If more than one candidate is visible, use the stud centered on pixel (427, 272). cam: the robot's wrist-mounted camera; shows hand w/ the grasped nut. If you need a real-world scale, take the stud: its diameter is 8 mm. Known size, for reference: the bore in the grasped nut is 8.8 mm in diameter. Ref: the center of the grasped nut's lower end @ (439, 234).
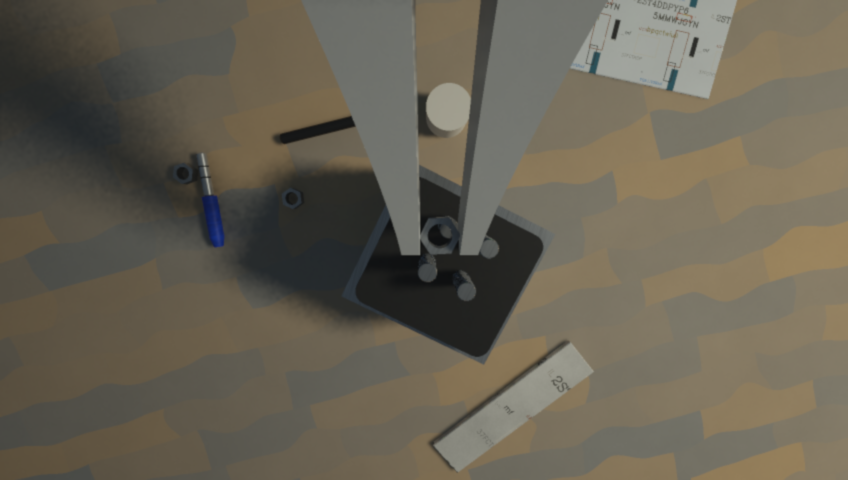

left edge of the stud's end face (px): (417, 272)
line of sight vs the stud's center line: 11.6 deg

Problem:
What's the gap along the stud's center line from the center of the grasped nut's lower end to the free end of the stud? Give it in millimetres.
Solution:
Can't tell exactly when looking along the axis: roughly 4 to 20 mm. A look from the side would help.
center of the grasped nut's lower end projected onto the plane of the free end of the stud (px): (438, 231)

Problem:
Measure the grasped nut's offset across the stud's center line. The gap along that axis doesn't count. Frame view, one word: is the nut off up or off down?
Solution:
up

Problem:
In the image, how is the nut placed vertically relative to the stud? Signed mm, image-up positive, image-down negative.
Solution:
+16.6 mm
